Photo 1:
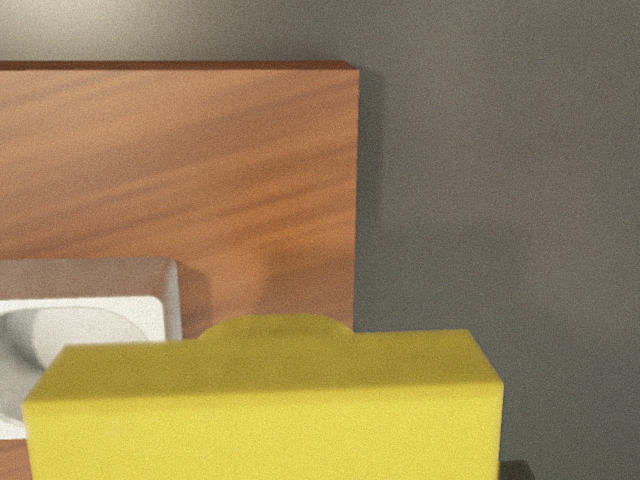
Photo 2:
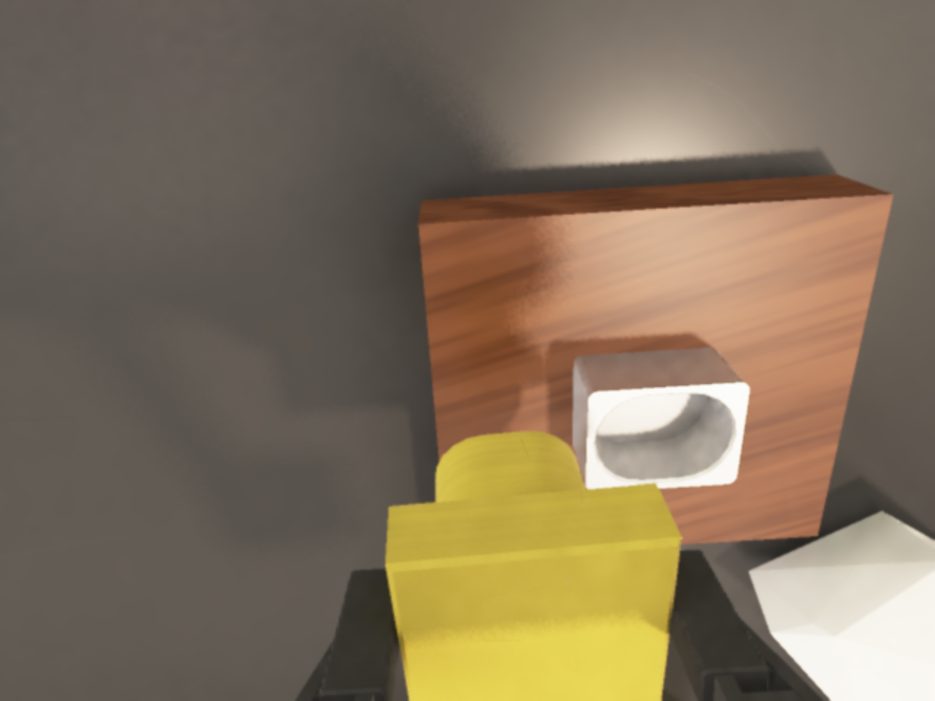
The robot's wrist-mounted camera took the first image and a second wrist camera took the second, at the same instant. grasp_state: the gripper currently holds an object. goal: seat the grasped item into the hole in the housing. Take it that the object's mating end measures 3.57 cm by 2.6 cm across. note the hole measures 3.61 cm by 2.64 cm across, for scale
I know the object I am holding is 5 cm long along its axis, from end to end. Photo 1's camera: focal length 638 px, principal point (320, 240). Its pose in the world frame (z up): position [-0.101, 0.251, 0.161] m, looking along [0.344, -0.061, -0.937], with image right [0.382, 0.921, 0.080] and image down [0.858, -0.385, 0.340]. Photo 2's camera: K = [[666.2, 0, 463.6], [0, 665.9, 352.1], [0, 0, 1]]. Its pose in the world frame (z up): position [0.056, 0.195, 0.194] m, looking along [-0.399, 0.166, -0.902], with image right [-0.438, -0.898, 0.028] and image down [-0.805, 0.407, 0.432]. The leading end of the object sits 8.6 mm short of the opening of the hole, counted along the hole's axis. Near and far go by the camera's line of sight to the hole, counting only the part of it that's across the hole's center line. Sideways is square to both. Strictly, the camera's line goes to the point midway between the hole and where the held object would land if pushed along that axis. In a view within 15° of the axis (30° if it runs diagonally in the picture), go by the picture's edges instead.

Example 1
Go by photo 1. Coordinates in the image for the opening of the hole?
(62, 370)
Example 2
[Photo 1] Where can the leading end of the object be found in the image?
(277, 378)
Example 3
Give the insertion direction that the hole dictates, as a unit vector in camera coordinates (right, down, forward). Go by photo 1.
[-0.08, -0.34, 0.94]
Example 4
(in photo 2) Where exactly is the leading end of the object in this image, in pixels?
(506, 475)
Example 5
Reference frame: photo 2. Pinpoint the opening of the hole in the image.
(664, 439)
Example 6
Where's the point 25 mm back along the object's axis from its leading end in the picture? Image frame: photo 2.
(519, 549)
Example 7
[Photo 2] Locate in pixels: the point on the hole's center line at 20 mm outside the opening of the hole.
(690, 486)
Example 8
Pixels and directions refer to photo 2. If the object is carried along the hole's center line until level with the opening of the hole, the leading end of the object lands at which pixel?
(503, 455)
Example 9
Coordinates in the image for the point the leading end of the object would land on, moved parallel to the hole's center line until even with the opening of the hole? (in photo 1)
(277, 354)
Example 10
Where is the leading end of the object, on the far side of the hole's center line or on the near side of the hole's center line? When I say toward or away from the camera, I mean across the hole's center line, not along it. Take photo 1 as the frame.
Near side
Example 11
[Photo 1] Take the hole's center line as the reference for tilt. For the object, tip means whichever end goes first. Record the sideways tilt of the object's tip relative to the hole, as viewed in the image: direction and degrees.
Right, 2°
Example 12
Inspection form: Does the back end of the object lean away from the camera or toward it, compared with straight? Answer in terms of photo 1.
The back end leans 3° toward the camera.
